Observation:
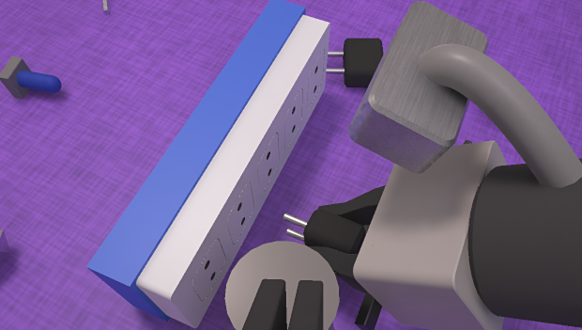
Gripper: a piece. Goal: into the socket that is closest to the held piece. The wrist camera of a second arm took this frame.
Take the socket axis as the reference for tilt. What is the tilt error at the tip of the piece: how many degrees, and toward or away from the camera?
5° away from the camera
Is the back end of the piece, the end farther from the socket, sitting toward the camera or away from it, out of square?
Toward the camera
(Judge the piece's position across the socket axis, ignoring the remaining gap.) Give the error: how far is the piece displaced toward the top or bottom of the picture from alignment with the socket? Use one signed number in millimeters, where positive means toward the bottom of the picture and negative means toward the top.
-4.5 mm
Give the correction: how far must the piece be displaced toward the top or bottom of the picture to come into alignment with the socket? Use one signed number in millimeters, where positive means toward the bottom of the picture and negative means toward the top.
+4.5 mm
